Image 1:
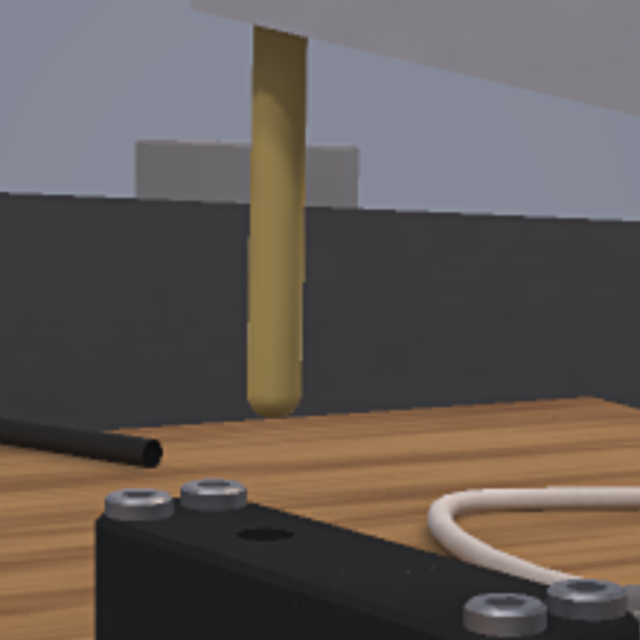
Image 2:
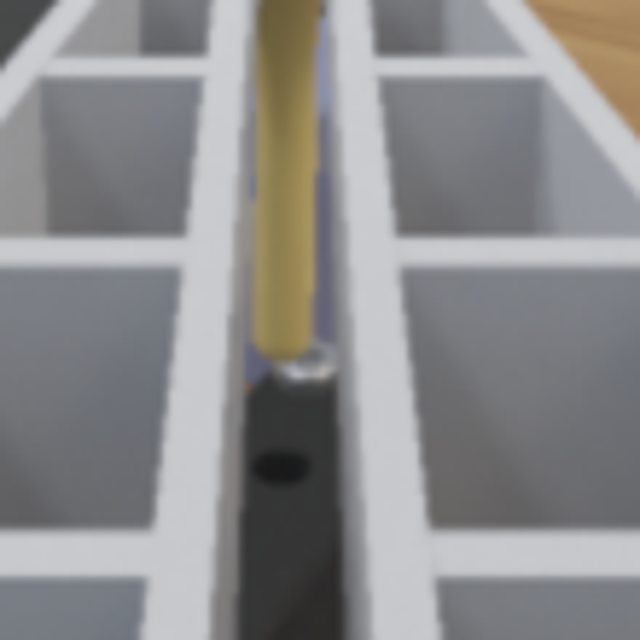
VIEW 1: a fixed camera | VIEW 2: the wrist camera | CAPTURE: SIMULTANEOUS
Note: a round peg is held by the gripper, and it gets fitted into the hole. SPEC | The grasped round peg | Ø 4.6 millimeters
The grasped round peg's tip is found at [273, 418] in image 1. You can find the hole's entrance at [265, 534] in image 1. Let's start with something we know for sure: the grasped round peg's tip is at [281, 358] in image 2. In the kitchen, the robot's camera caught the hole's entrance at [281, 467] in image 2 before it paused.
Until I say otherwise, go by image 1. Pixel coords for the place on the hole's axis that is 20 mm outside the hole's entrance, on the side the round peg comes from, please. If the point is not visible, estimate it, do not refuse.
[266, 301]

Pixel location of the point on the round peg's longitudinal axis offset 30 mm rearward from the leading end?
[279, 63]

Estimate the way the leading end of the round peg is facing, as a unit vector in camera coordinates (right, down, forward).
[-0.02, 1.00, 0.07]

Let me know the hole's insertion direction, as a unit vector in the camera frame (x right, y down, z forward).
[-0.01, 1.00, 0.10]

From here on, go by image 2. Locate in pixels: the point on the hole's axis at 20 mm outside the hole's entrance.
[279, 238]

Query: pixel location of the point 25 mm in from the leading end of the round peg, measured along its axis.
[287, 58]

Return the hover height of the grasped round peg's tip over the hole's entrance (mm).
10.1 mm

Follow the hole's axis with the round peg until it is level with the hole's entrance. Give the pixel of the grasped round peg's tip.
[282, 472]

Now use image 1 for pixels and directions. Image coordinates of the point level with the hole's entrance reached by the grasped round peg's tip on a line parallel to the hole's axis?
[272, 535]

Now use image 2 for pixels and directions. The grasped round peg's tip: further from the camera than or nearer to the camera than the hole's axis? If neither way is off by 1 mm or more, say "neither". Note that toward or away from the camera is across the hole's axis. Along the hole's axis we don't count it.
neither

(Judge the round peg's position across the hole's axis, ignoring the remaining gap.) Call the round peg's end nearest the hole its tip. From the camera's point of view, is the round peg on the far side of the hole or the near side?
The near side

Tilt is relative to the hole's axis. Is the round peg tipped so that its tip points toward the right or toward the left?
Its tip points toward the left.

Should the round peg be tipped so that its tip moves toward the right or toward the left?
Its tip should move toward the right.
